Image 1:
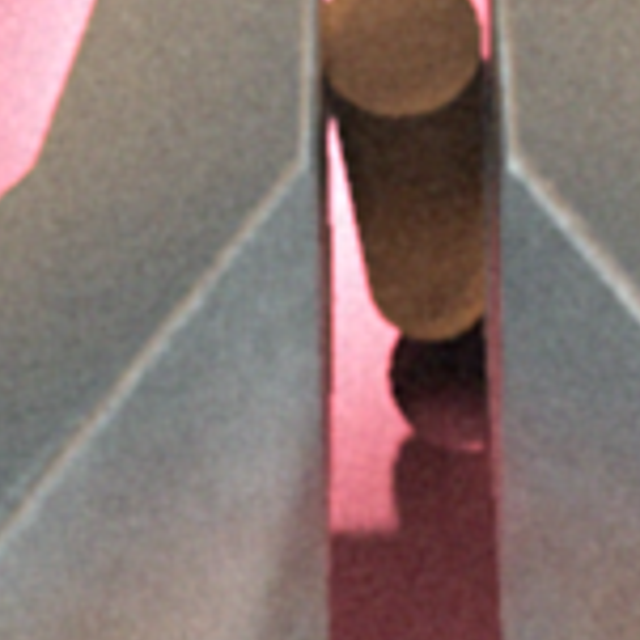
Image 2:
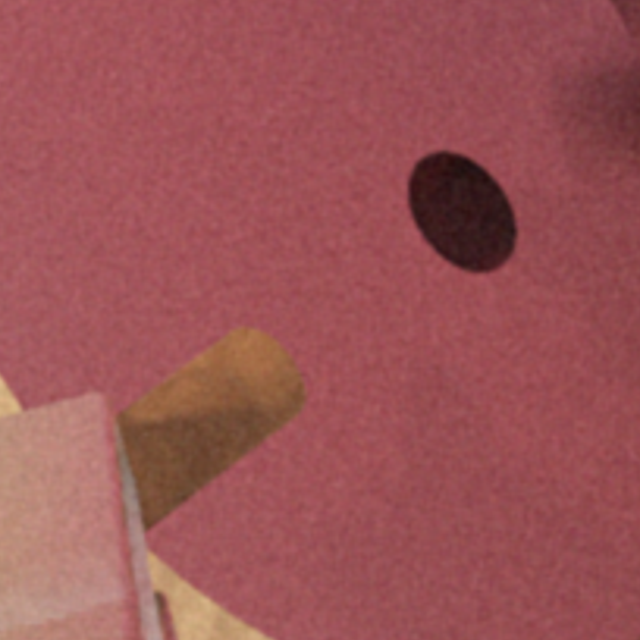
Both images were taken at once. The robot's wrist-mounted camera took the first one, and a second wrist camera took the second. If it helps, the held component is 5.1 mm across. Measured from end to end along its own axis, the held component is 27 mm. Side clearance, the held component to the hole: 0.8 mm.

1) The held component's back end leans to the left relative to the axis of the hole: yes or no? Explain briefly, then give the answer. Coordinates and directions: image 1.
Leading end at (429, 276)
20 mm back along its center line: (409, 113)
If it were straight, that would be at (431, 114)
The difference has a component of 22.0 px to the left
At about 30.38 px/mm, that's 22.0 / 30.38 = 0.7 mm
Its back end leans asin(0.7 / 20) = 2° that way, so its leading end points to the right
Final answer: Yes

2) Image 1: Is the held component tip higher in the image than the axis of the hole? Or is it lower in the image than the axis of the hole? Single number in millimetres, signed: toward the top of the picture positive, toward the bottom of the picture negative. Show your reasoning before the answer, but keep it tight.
Leading end at (429, 276), hole at (463, 373)
Gap along the axis ≈ 14.3 mm
Pushed straight in, it lands at (428, 361)
Its miss has a component of 11.3 px toward the top of the picture
Scale that way ≈ 22.35 px/mm
Offset = 11.3 / 22.35 = 0.5 mm
Final answer: +0.5
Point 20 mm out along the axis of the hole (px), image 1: (470, 248)
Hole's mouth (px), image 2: (461, 212)
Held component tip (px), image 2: (264, 373)
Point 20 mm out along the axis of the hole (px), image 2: (180, 406)
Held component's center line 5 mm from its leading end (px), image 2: (192, 427)
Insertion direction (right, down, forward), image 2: [0.76, -0.50, 0.41]
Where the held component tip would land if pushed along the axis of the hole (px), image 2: (458, 238)
